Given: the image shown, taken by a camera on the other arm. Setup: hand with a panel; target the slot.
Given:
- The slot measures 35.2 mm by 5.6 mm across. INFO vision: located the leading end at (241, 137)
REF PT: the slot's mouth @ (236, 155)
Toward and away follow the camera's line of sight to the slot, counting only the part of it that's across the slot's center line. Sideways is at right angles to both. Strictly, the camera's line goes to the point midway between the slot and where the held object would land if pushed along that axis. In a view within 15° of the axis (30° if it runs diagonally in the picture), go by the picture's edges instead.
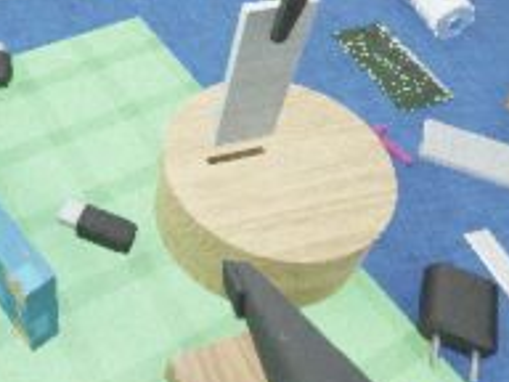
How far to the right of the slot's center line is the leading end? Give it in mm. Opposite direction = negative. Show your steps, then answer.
Leading end at (241, 137), slot at (236, 155)
Gap along the axis ≈ 15.1 mm
Pushed straight in, it lands at (236, 155)
Its miss has a component of 0.0 px right
Scale that way ≈ 1.83 px/mm
Offset = 0.0 / 1.83 = 0.0 mm
Answer: 0.0
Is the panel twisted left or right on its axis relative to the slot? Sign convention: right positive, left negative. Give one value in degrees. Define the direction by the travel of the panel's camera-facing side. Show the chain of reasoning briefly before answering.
Across its leading end, its midline runs from (211, 143) to (270, 132)
Matched to the slot, that would run from (211, 143) to (270, 132)
So it's rolled about 0°
Answer: 0
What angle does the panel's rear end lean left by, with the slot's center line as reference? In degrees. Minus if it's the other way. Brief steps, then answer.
Leading end at (241, 137)
50 mm back along its center line: (261, 69)
If it were straight, that would be at (262, 69)
The difference has a component of 0.3 px left
At about 2.13 px/mm, that's 0.3 / 2.13 = 0.1 mm
Its rear end leans asin(0.1 / 50) = 0° that way
Answer: 0
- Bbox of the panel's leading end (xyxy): [210, 128, 272, 147]
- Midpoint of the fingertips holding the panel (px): (272, 33)
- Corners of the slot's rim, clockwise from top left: (205, 157), (262, 146), (266, 153), (208, 165)
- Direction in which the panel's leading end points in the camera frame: [-0.04, 0.67, 0.74]
